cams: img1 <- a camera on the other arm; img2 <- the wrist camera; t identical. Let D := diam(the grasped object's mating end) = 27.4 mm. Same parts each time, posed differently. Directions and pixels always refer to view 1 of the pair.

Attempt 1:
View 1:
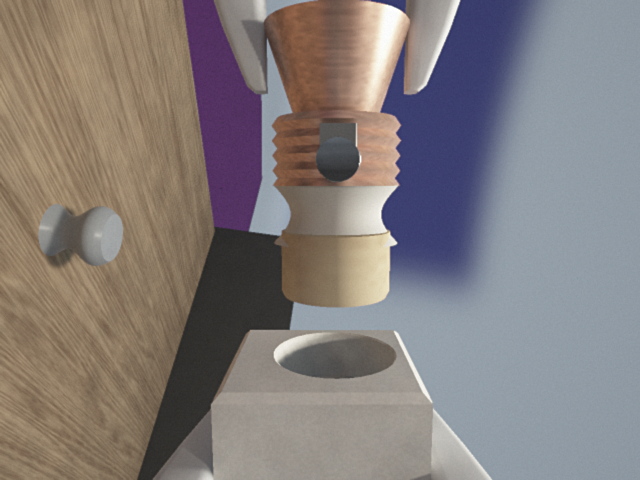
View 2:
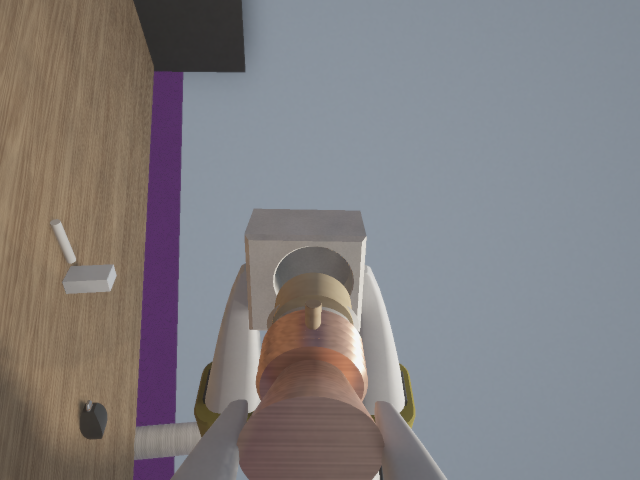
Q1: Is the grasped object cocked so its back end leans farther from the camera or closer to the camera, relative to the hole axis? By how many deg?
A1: 0 degrees
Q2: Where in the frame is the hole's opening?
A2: (334, 352)

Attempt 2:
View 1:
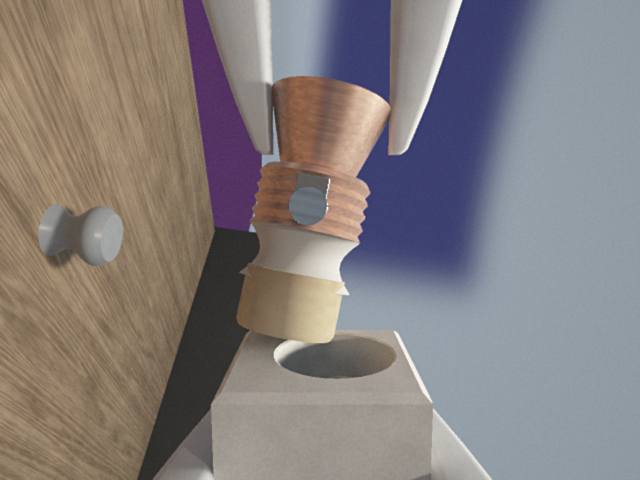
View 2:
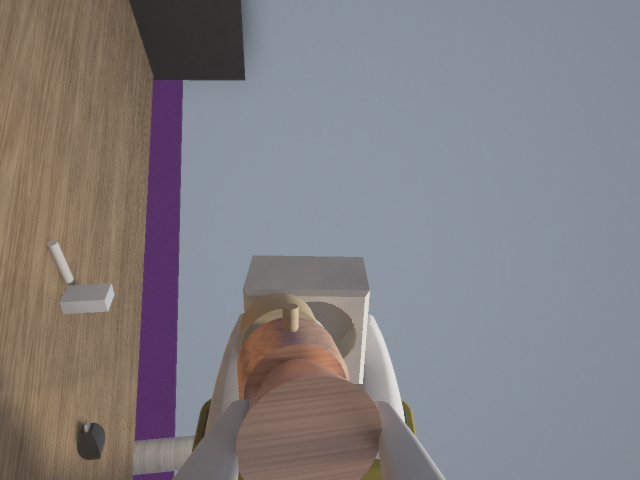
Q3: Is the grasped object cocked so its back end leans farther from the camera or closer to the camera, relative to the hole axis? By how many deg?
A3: 10 degrees farther
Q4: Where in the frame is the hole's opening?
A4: (334, 352)

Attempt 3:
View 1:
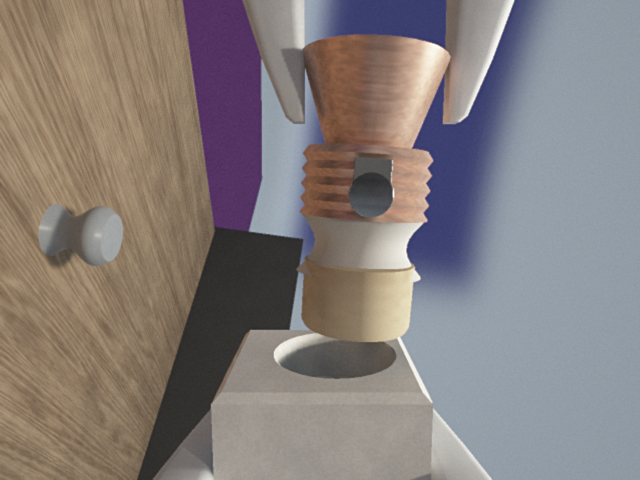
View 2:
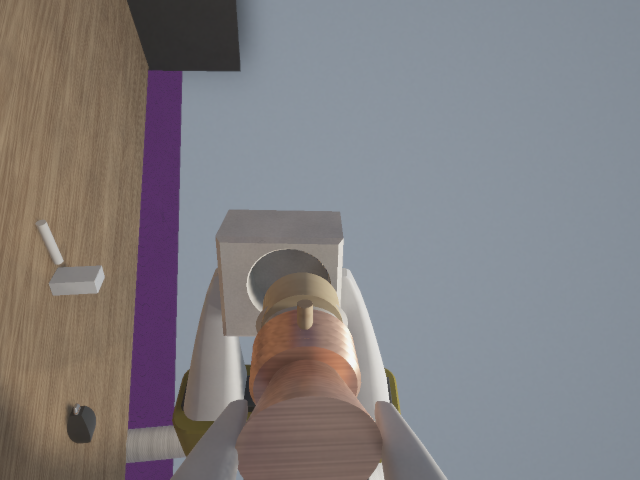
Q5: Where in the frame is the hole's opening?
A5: (334, 352)

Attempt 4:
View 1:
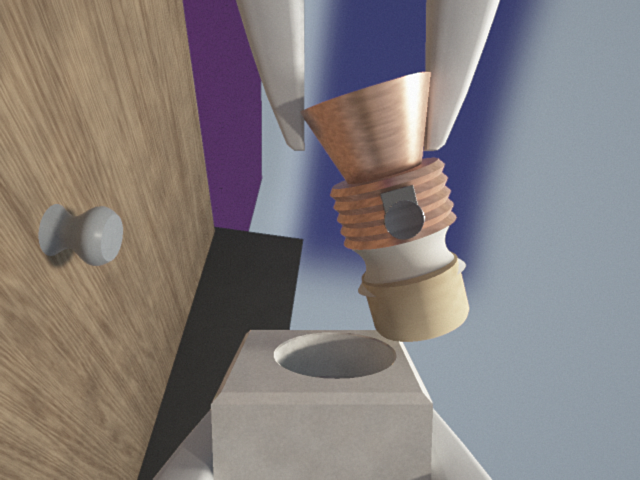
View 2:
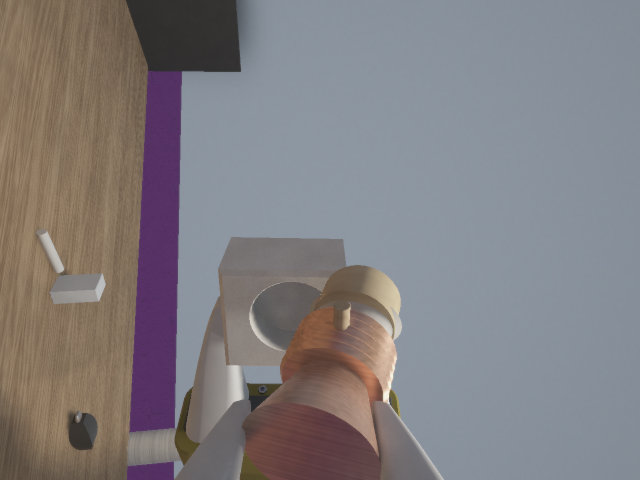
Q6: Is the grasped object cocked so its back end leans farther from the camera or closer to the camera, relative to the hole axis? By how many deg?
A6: 7 degrees closer
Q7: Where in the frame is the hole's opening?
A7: (334, 352)

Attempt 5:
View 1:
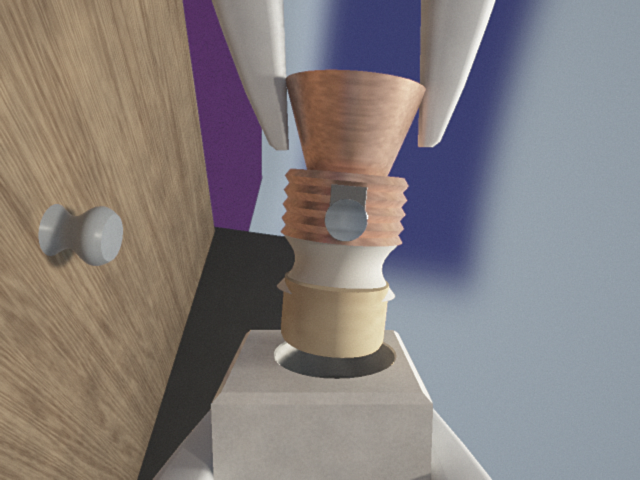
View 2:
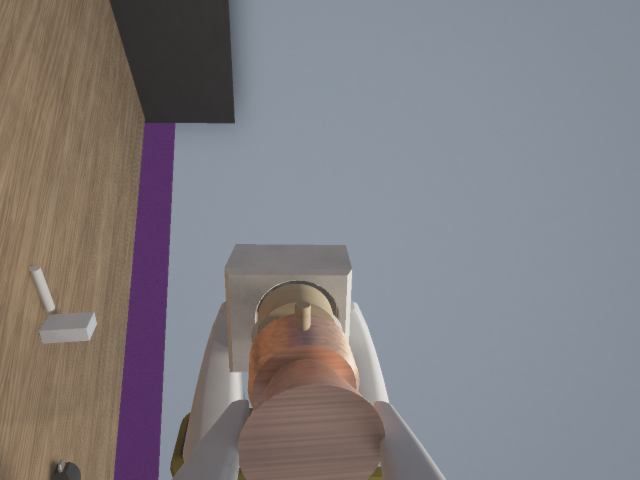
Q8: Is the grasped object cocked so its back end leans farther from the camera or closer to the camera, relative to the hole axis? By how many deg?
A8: 0 degrees
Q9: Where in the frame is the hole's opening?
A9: (334, 352)
